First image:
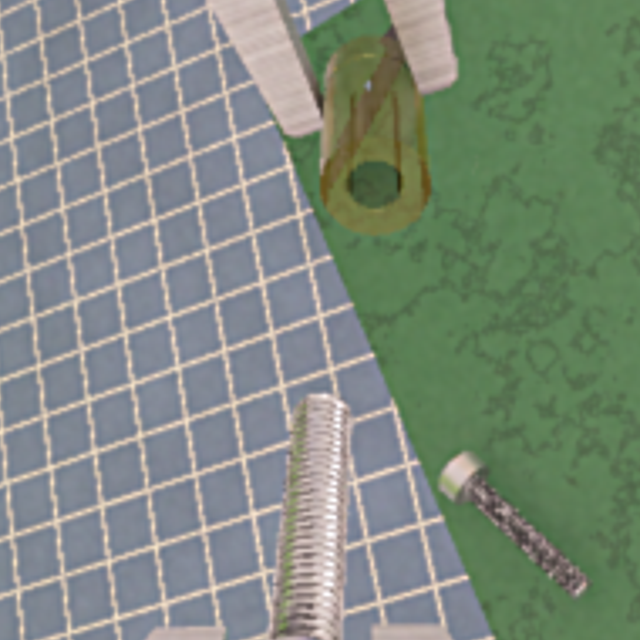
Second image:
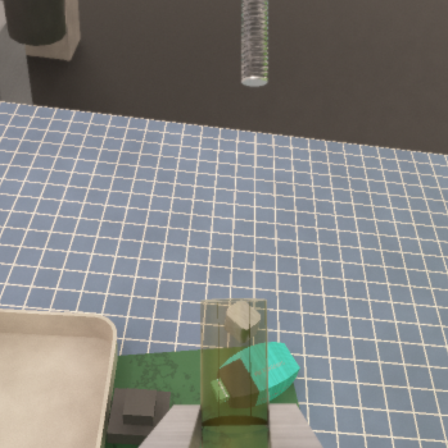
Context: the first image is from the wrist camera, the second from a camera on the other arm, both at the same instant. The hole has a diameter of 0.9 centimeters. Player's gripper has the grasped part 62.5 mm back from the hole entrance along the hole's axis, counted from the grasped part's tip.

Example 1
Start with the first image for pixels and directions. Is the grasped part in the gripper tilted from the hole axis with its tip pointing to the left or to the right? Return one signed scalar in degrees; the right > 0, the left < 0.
+1
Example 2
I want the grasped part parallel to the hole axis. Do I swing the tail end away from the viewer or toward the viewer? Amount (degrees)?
0°
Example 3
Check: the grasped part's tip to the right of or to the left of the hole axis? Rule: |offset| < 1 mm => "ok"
left
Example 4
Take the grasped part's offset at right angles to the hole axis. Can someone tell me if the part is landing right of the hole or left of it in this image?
It's landing left of it.
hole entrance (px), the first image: (375, 186)
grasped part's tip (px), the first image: (322, 416)
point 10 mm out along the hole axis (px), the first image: (375, 215)
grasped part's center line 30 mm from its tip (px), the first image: (309, 580)
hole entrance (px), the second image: (233, 300)
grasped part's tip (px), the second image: (254, 82)
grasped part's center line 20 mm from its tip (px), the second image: (254, 17)
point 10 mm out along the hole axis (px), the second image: (233, 264)
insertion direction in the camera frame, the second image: [0.02, 0.99, -0.13]
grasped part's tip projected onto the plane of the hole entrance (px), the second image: (258, 300)
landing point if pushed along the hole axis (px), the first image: (331, 188)
